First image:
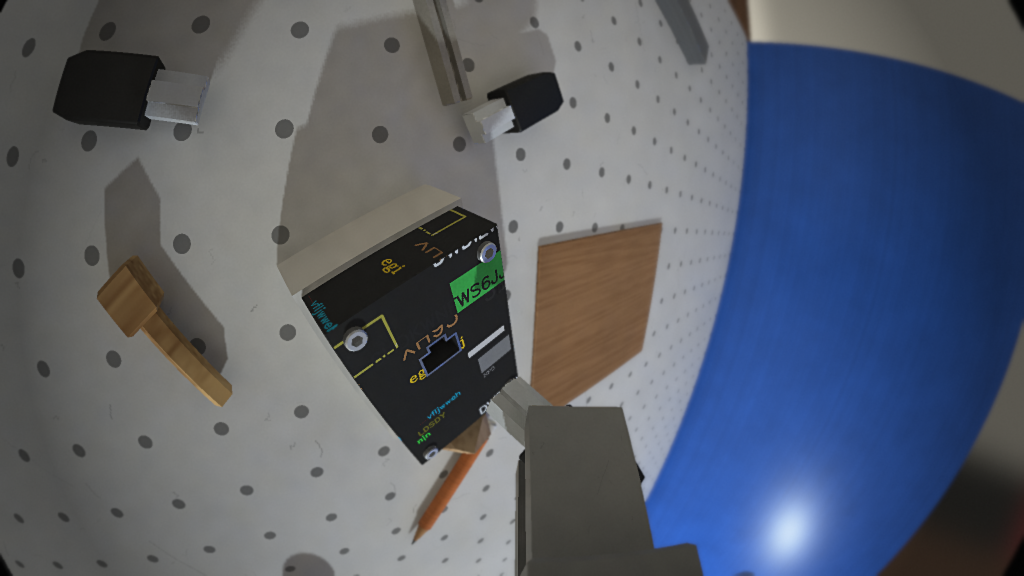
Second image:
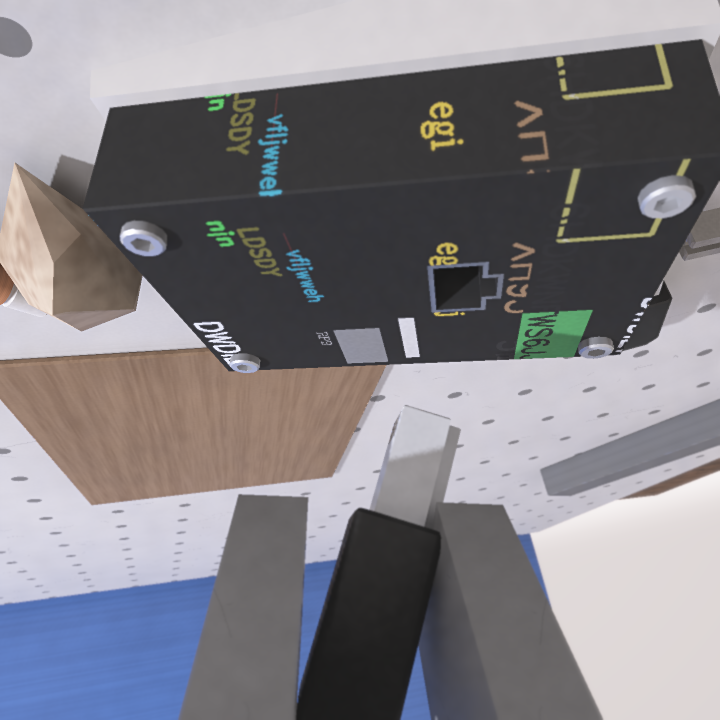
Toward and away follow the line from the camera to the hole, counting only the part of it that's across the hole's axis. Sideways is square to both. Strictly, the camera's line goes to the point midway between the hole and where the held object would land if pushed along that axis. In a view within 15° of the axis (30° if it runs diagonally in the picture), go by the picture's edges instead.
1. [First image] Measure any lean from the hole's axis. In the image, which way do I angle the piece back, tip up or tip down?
Tip down
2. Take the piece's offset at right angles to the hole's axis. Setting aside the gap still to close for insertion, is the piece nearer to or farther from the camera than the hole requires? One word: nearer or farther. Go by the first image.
farther
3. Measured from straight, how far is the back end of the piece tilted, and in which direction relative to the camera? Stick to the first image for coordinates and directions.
15°, away from the camera
